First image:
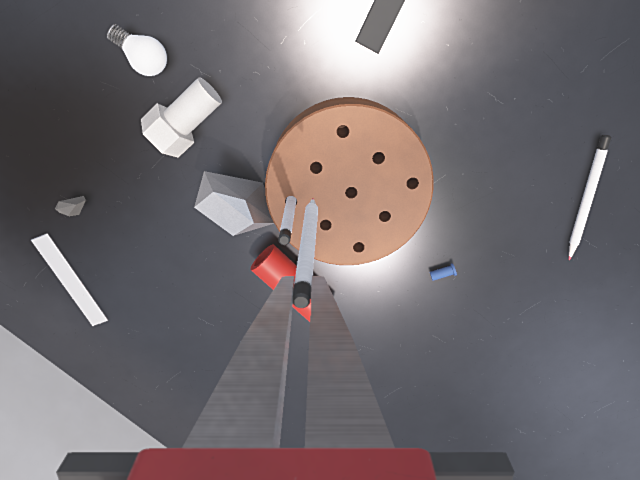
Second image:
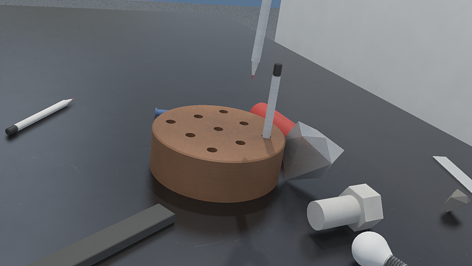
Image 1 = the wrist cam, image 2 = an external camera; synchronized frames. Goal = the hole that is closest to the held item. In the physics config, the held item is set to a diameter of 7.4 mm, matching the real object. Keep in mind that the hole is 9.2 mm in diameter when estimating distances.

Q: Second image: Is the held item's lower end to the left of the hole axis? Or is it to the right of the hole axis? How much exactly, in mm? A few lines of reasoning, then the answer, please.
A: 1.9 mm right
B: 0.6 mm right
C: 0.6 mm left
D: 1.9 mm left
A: Leading end at (252, 79), hole at (240, 142)
Gap along the axis ≈ 58.6 mm
Pushed straight in, it lands at (242, 141)
Its miss has a component of 2.1 px to the right
Scale that way ≈ 1.12 px/mm
Offset = 2.1 / 1.12 = 1.9 mm
Answer: A

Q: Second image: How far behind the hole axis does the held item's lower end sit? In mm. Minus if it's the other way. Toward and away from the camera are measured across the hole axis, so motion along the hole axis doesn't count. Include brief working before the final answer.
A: The second image: leading end at (252, 79), hole at (240, 142)
The first image: leading end at (313, 198), hole at (316, 167)
Let g be the gap along the axis, d the offset away from the second image's camera, and s the offset to the right in the second image
s ≈ 1.9 mm
In the second image it looks 54.3 mm out along the axis: 0.91 g + 0.42 d = 54.3
In the first image it looks 18.4 mm out along the axis: 0.26 g + 0.94 d + 0.2 s = 18.4
Solving: g = 58.3 mm, d = 3.1 mm
Answer: 3.1

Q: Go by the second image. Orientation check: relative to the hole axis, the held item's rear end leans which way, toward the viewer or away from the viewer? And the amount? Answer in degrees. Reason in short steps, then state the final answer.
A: If it were straight, the held item would be seen about 73° from end-on
It's seen about 76° from end-on
Its rear end leans 76 - 73 = 3° away from the viewer, so its leading end points toward the viewer
Answer: 3 degrees away

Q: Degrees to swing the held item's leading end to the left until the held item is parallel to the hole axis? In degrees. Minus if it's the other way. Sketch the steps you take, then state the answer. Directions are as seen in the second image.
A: Leading end at (252, 79)
50 mm back along its center line: (263, 20)
If it were straight, that would be at (260, 20)
The difference has a component of 2.3 px to the right
At about 1.24 px/mm, that's 2.3 / 1.24 = 1.9 mm
Its rear end leans asin(1.9 / 50) = 2° that way, so its leading end points to the left
Answer: -2

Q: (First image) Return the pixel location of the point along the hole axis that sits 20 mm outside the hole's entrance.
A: (315, 175)

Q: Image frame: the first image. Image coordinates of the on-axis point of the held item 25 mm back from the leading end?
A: (311, 215)

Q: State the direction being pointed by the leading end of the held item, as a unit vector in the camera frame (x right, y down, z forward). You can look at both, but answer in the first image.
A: [0.03, -0.47, 0.88]

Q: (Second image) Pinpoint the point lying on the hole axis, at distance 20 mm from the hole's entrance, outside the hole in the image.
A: (243, 122)

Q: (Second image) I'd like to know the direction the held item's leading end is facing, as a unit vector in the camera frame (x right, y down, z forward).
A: [-0.17, 0.92, 0.36]

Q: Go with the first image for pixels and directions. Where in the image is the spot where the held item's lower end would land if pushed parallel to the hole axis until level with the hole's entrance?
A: (314, 172)

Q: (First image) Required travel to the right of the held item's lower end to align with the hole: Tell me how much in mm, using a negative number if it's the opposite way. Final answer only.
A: 1.2
